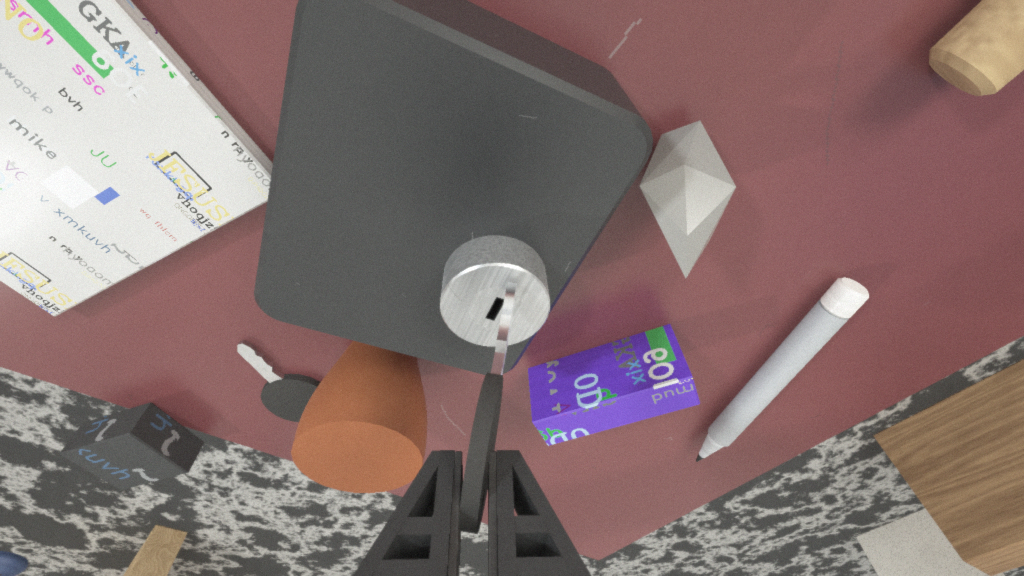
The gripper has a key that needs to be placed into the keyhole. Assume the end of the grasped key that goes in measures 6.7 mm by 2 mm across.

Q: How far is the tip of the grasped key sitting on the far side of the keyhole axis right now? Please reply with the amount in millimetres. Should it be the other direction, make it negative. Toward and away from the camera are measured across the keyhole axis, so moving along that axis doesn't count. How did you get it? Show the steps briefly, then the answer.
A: Tip at x=512, y=284, keyhole at x=495, y=308
Gap along the axis ≈ 0.7 mm
Pushed straight in, it lands at x=512, y=282
Its miss has a component of 25.4 px to the near side
Scale that way ≈ 3.39 px/mm
Offset = 25.4 / 3.39 = 7.5 mm
Final answer: -7.5
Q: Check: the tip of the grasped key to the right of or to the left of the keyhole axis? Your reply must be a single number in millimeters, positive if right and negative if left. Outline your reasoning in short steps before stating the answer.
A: Tip at x=512, y=284, keyhole at x=495, y=308
Gap along the axis ≈ 0.7 mm
Pushed straight in, it lands at x=512, y=282
Its miss has a component of 17.8 px right
Scale that way ≈ 4.39 px/mm
Offset = 17.8 / 4.39 = 4.1 mm
Final answer: 4.1
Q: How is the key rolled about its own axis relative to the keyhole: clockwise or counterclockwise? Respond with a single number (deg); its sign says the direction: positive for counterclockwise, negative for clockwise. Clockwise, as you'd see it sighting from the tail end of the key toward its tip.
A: 21
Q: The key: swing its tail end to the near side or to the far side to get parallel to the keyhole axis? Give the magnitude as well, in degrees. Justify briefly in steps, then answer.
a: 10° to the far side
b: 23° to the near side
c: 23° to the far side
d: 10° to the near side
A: If it were straight, the key would be seen about 38° from end-on
It's seen about 61° from end-on
Its tail end leans 61 - 38 = 23° to the far side, so its tip points to the near side
Final answer: b
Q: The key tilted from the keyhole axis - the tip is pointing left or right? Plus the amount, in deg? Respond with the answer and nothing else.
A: right, 11°
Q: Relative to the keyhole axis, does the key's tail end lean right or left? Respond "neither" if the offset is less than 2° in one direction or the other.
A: left
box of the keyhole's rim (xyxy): [485, 296, 506, 320]
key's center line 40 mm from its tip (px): x=479, y=473
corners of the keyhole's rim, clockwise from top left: x=496, y=296, x=506, y=299, x=494, y=320, x=485, y=318
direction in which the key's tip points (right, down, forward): [0.15, -0.86, 0.48]
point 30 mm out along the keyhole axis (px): x=496, y=415
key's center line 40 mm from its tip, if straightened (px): x=521, y=441
